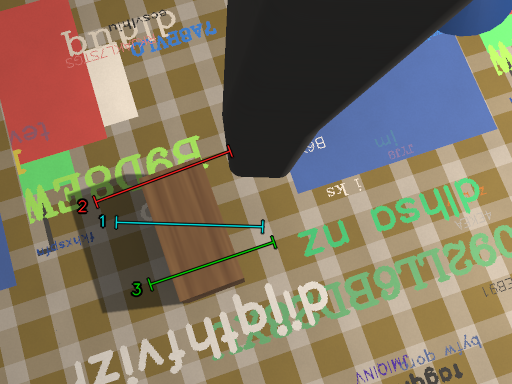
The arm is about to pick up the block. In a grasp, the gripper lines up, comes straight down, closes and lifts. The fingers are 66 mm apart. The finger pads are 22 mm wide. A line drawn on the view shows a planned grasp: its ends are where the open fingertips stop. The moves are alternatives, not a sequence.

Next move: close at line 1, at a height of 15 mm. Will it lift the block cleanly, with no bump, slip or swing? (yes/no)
yes

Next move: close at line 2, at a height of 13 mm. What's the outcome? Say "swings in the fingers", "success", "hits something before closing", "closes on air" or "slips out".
success

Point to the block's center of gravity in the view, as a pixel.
[194, 232]
